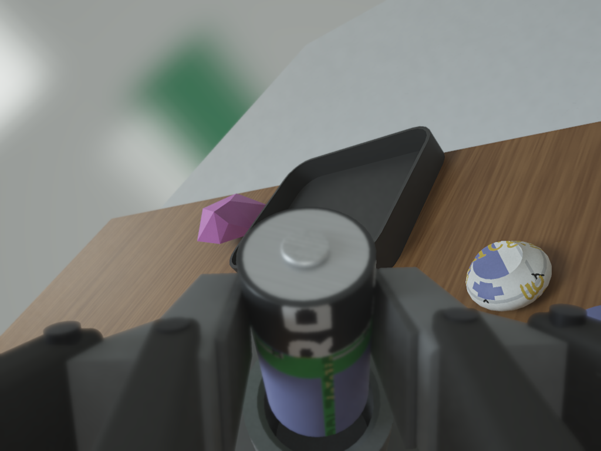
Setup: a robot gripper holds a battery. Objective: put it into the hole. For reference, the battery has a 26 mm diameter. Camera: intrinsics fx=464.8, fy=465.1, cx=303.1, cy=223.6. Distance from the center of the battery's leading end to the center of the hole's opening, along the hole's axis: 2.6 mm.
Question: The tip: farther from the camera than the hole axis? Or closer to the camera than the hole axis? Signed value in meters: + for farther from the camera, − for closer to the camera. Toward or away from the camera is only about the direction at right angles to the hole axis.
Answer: 0.0013
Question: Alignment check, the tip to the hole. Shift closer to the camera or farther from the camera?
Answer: Closer
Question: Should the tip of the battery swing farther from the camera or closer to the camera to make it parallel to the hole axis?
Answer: Farther
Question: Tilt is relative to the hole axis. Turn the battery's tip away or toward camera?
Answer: away
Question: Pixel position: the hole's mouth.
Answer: [318, 395]
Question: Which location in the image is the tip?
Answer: [317, 386]
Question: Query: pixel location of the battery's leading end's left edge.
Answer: [267, 391]
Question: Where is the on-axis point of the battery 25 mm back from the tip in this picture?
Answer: [312, 329]
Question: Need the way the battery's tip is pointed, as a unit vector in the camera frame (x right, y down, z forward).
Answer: [0.06, 0.74, 0.67]
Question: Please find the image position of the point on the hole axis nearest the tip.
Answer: [317, 391]
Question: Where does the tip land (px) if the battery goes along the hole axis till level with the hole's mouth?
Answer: [317, 390]
